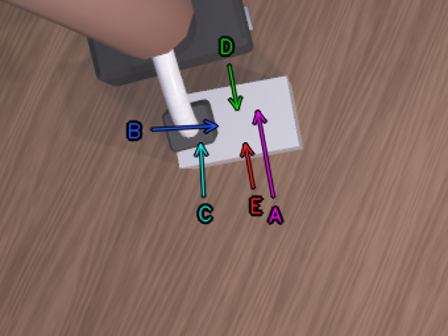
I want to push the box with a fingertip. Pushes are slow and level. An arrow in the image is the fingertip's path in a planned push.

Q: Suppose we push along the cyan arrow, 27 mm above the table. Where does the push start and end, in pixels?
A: From [203, 196] to [200, 144]

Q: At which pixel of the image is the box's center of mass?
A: [238, 124]

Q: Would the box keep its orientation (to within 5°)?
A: No.
